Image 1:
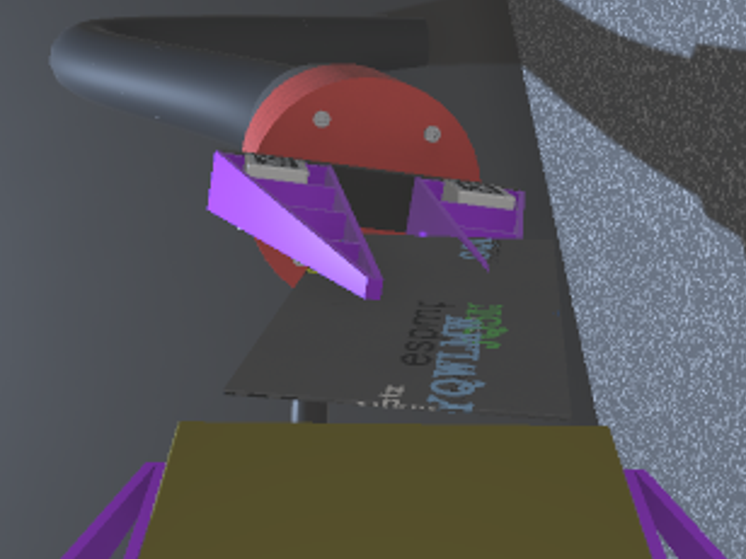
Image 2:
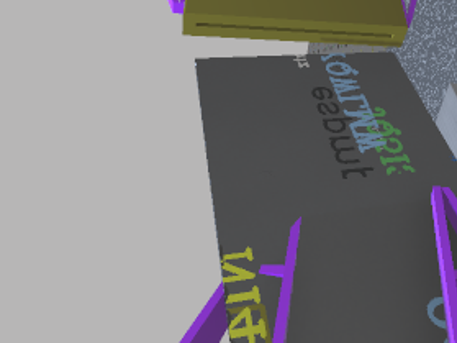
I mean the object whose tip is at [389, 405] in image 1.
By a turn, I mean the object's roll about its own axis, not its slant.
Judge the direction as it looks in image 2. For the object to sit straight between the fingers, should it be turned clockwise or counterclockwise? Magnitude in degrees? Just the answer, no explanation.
Counterclockwise, 11°
